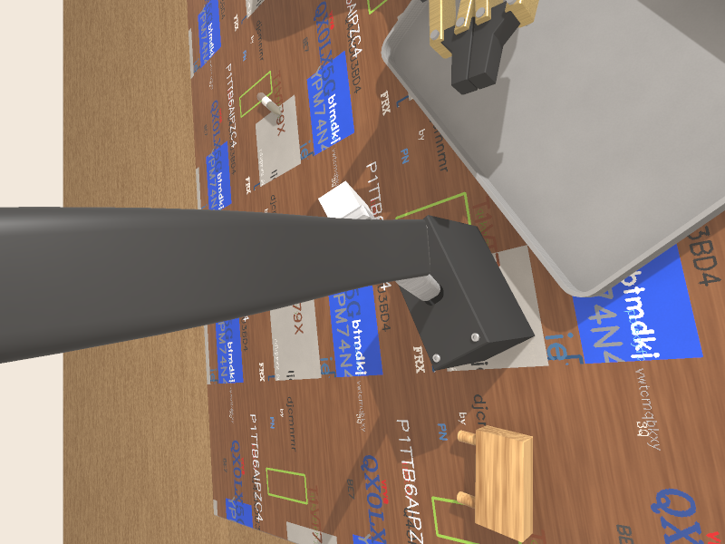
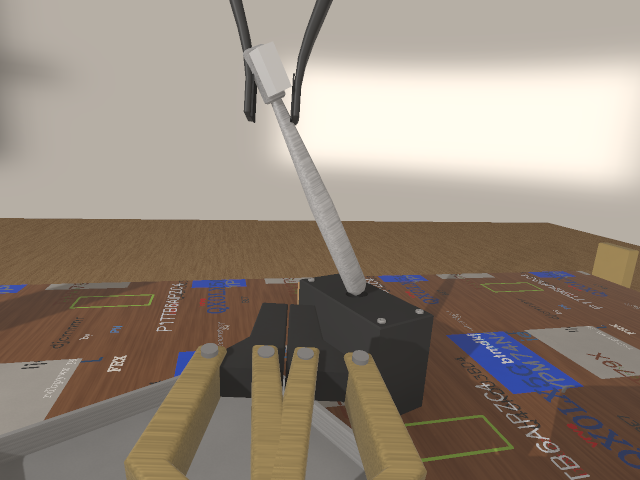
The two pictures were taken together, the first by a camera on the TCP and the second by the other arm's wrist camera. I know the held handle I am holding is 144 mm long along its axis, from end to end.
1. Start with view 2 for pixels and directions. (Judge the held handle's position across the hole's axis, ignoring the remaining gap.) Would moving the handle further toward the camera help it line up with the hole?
No
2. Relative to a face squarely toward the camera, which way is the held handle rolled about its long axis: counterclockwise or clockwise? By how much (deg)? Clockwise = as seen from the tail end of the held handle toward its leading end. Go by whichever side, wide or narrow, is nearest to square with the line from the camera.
Counterclockwise, 31°
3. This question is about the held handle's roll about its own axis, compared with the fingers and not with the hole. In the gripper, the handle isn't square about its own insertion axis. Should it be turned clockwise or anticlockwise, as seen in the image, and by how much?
clockwise, 34°
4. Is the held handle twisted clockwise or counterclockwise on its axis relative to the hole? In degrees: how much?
Counterclockwise, 4°
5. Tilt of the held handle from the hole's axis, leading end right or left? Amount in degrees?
Right, 24°
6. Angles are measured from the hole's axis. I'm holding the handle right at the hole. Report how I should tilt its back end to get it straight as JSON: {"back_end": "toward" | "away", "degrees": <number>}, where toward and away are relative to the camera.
{"back_end": "away", "degrees": 13}
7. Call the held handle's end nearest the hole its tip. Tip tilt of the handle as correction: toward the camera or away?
As correction, the tip should be tilted 13° toward the camera.
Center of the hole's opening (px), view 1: (433, 294)
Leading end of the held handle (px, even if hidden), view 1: (429, 291)
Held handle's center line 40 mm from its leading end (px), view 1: (417, 281)
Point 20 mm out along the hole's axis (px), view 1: (411, 294)
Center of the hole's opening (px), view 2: (356, 293)
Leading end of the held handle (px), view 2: (359, 291)
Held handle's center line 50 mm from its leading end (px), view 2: (327, 219)
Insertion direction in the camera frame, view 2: [-0.05, 0.97, 0.24]
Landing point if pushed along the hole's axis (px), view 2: (358, 294)
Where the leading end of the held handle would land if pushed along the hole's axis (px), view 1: (432, 291)
